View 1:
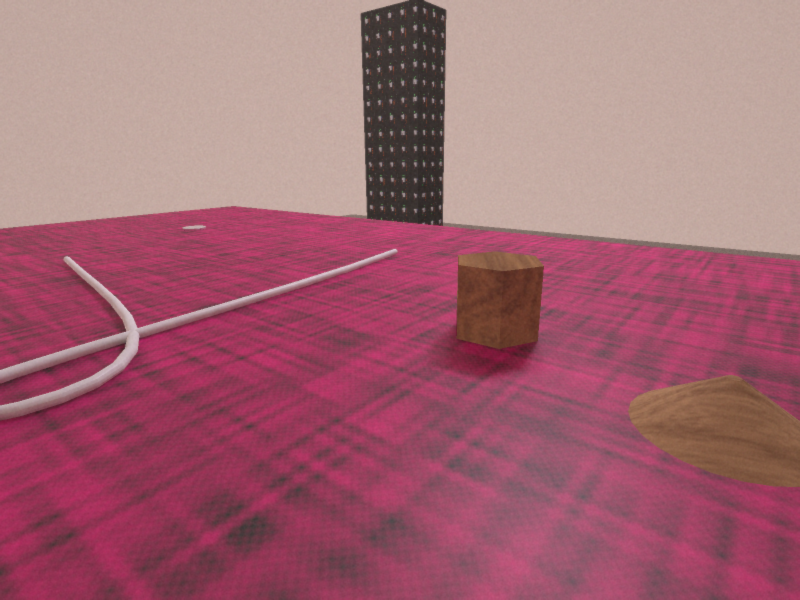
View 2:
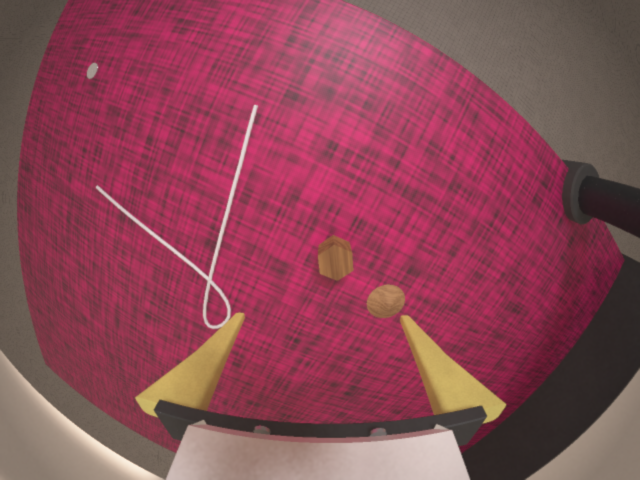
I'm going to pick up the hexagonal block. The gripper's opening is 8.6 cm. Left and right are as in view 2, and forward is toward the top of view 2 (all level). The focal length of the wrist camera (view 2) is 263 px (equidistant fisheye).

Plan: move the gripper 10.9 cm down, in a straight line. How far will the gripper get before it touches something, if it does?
All the way

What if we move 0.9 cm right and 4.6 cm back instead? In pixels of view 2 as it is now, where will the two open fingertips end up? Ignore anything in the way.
[269, 374] and [401, 374]

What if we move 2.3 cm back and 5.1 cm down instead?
[266, 303] and [379, 305]

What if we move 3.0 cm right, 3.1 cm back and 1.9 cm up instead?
[298, 382] and [447, 374]

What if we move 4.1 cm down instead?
[260, 282] and [385, 284]

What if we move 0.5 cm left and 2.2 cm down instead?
[245, 296] and [383, 298]

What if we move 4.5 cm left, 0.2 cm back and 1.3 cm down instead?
[185, 301] and [318, 309]

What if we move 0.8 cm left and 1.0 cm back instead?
[233, 329] and [383, 333]

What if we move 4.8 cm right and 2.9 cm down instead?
[331, 292] and [454, 290]
